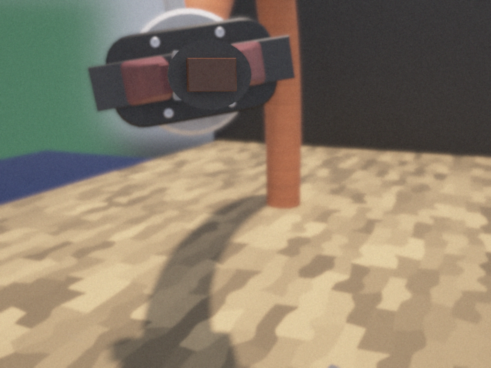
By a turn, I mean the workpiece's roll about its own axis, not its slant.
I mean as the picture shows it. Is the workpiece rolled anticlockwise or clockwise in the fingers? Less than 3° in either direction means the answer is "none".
clockwise
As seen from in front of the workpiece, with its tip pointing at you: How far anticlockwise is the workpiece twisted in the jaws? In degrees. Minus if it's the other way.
-9
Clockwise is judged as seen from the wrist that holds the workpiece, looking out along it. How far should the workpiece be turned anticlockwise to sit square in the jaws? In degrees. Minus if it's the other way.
-9
